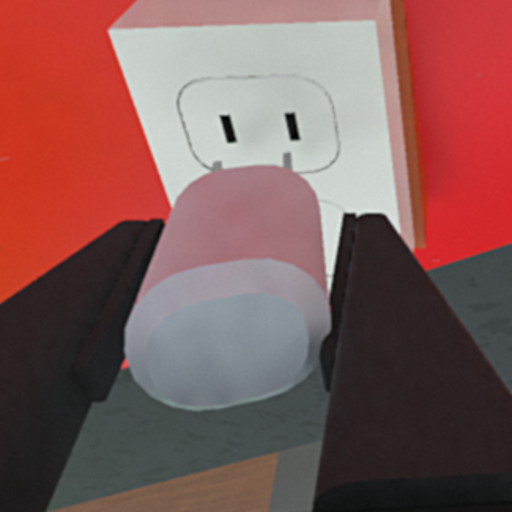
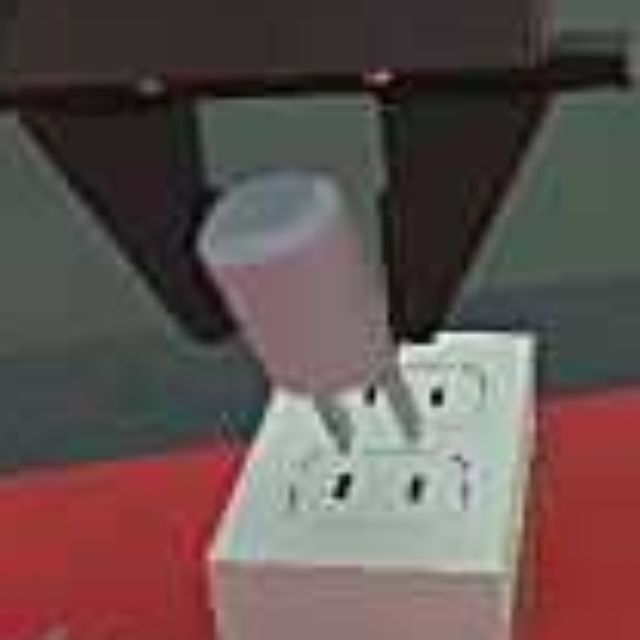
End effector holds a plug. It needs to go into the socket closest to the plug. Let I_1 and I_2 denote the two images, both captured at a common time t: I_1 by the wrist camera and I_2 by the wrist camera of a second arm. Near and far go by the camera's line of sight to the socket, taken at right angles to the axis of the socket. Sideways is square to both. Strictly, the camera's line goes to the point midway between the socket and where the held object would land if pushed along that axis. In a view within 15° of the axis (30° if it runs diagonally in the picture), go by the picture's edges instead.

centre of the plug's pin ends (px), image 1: [254, 170]
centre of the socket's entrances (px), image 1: [260, 127]
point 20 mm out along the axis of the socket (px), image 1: [230, 196]
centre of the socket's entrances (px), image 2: [379, 487]
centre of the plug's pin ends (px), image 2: [382, 437]
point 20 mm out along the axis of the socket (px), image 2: [371, 387]
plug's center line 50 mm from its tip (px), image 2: [269, 222]
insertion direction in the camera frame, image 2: [0.10, 0.84, 0.54]
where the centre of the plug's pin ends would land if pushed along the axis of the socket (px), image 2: [385, 471]
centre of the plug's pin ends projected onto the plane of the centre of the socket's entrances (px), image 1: [264, 148]
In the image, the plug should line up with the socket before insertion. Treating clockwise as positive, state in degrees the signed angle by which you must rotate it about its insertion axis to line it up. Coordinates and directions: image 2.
-2°
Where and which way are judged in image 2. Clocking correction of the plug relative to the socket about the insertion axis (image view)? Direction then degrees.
CCW 2 deg
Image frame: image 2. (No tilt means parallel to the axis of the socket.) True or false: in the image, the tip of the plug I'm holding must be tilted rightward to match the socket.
False
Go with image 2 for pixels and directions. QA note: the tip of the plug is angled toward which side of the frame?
Right
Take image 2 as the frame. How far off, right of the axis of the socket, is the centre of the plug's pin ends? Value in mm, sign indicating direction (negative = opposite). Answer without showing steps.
+1.2
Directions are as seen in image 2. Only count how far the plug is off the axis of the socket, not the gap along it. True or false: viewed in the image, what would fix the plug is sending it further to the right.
False
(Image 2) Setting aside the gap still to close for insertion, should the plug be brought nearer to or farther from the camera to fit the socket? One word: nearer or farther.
nearer
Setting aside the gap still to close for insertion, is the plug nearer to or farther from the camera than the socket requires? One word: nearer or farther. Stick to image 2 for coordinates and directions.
farther
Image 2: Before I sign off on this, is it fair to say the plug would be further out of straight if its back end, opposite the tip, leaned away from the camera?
No
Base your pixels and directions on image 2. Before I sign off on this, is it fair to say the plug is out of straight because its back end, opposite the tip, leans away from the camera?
No
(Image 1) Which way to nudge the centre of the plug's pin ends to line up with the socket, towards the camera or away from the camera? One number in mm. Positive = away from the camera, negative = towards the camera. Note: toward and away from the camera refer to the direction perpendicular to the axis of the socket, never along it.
-4.6
